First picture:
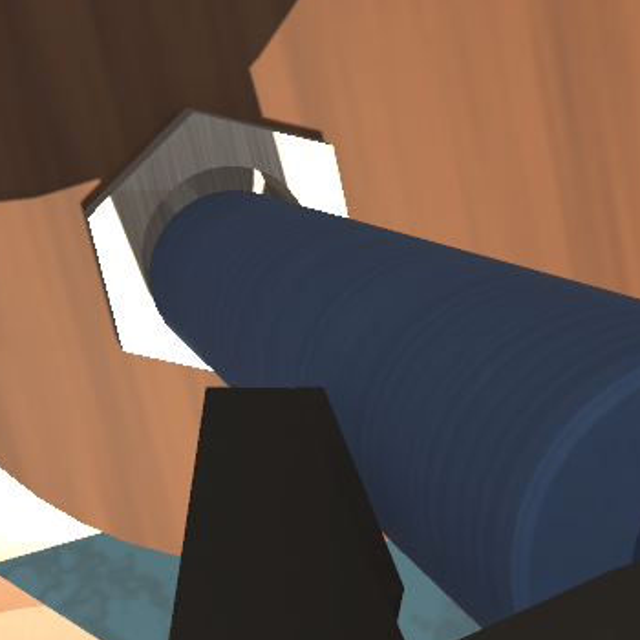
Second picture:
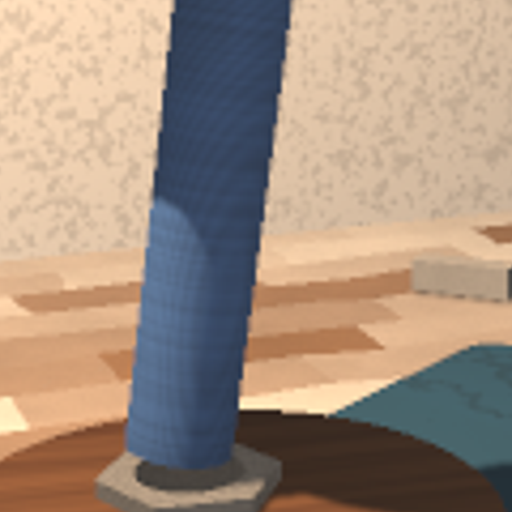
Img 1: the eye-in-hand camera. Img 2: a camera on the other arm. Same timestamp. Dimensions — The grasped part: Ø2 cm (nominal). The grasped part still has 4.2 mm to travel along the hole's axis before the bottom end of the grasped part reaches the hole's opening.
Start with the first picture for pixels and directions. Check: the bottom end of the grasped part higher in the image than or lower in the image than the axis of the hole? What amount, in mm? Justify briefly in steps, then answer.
Tip at (232, 273), hole at (226, 250)
Gap along the axis ≈ 4.2 mm
Pushed straight in, it lands at (224, 265)
Its miss has a component of 15.1 px toward the bottom of the picture
Scale that way ≈ 7.97 px/mm
Offset = 15.1 / 7.97 = 1.9 mm
=> 1.9 mm lower

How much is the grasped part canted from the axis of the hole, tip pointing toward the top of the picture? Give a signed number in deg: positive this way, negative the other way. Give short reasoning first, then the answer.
Tip at (232, 273)
50 mm back along its center line: (341, 335)
If it were straight, that would be at (371, 412)
The difference has a component of 76.0 px toward the top of the picture
At about 10.8 px/mm, that's 76.0 / 10.8 = 7.0 mm
Its rear end leans asin(7.0 / 50) = 8° that way, so its tip points toward the bottom of the picture
=> -8

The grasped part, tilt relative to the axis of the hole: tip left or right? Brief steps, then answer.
Tip at (232, 273)
50 mm back along its center line: (341, 335)
If it were straight, that would be at (371, 412)
The difference has a component of 34.8 px left
At about 11.18 px/mm, that's 34.8 / 11.18 = 3.1 mm
Its rear end leans asin(3.1 / 50) = 4° that way, so its tip points right
=> right

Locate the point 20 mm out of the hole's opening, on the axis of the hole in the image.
(270, 292)

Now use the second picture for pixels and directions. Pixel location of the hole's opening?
(189, 470)

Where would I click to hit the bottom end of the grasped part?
(178, 449)

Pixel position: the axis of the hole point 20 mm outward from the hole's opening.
(186, 369)

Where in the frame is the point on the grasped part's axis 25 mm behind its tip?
(194, 319)

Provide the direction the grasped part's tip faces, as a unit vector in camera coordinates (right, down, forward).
[-0.14, 0.94, 0.30]

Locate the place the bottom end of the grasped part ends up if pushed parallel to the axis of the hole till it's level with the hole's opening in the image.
(179, 470)

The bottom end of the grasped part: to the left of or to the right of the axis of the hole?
left

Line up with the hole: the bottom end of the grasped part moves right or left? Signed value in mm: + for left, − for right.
-1.9
